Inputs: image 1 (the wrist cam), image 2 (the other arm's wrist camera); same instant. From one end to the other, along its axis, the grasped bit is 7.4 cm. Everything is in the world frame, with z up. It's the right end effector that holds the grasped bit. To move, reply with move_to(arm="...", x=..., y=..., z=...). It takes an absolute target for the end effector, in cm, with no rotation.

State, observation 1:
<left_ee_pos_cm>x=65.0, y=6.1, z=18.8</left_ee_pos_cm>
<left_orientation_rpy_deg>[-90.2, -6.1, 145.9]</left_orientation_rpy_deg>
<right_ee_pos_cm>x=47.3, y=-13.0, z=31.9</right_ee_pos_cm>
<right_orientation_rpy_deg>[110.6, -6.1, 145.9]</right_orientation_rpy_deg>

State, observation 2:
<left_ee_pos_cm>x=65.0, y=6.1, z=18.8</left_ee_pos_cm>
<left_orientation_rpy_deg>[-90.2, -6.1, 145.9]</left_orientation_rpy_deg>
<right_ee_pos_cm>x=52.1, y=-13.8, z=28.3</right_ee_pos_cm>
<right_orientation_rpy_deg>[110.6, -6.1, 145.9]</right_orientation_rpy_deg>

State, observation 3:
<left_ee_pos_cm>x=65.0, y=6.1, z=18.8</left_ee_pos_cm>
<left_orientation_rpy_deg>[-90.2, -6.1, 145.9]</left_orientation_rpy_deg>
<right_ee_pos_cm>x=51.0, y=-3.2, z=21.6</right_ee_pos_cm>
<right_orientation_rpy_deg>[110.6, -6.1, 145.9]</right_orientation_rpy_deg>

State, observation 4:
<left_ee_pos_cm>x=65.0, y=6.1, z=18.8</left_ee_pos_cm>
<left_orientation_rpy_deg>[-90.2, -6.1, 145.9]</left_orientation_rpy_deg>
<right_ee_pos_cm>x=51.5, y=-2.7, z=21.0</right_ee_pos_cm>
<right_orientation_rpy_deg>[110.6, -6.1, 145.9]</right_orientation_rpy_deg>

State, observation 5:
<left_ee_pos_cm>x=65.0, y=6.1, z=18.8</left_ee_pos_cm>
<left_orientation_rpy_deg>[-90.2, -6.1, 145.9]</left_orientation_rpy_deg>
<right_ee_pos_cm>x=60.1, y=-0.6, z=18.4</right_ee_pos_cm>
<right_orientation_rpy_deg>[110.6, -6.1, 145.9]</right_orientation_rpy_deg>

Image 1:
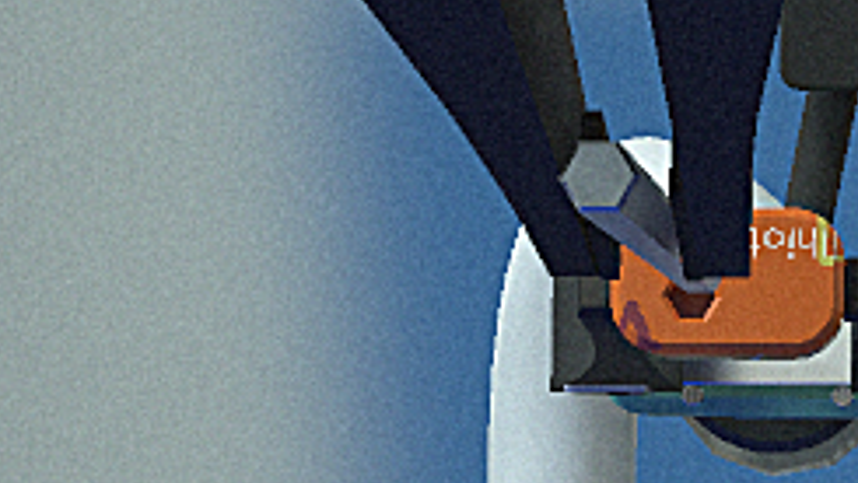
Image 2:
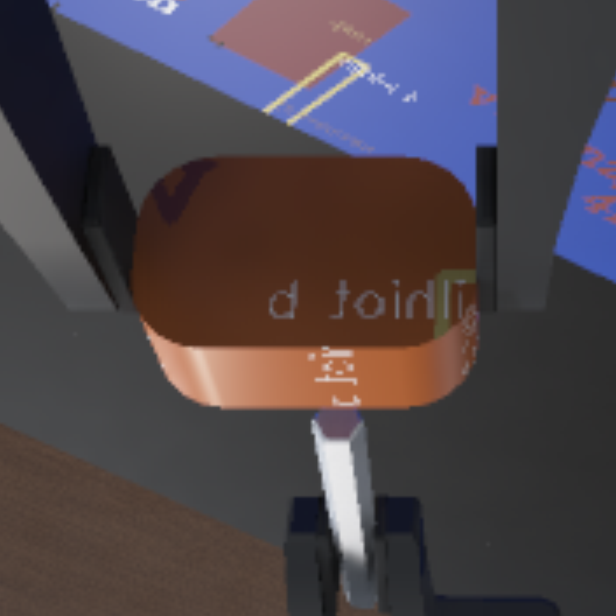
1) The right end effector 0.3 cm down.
move_to(arm="right", x=60.1, y=-0.6, z=18.1)
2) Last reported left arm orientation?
[-90.2, -6.1, 145.9]
